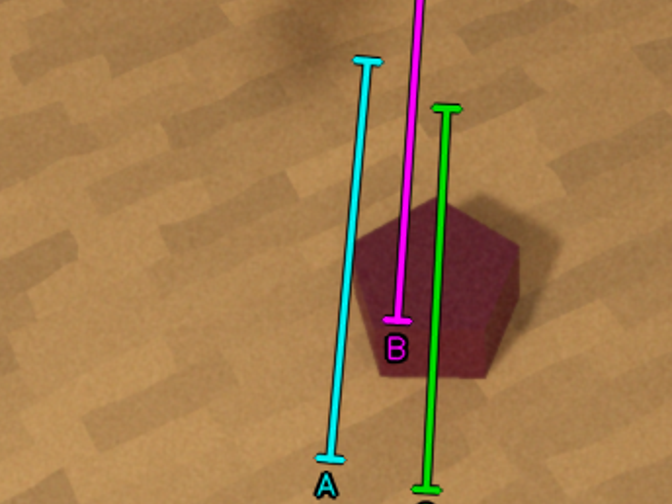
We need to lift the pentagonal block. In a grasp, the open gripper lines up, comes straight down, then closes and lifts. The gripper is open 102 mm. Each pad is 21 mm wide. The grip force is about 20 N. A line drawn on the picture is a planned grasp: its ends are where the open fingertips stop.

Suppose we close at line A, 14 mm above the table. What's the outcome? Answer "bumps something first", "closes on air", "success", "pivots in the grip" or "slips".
success
